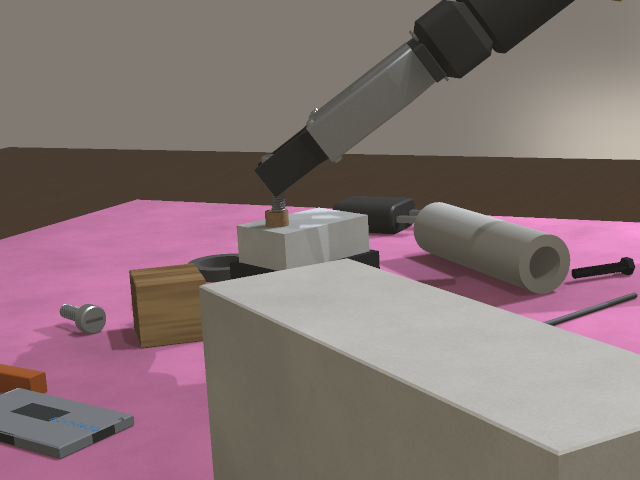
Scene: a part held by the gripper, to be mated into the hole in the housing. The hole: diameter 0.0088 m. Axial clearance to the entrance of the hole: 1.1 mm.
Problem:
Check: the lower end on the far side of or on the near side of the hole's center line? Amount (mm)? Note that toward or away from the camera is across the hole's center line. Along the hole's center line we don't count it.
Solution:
Hard to tell from this view: probably between 11 mm to the near side and 2 mm to the far side. A closer look or another angle would help.

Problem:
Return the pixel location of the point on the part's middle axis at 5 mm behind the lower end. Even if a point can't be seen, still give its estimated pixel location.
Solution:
(278, 201)

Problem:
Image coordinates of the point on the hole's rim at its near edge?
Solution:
(276, 212)

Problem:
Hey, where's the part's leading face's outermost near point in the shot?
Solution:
(278, 211)

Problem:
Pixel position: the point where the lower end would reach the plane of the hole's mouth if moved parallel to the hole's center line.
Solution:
(278, 212)

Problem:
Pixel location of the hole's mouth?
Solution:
(276, 210)

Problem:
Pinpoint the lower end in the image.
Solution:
(278, 210)

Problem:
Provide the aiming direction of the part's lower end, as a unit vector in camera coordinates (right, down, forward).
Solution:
[0.05, 0.98, 0.21]

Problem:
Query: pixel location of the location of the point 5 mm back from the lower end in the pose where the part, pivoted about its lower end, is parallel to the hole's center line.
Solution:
(278, 201)

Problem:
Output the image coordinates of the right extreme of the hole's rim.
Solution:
(284, 210)
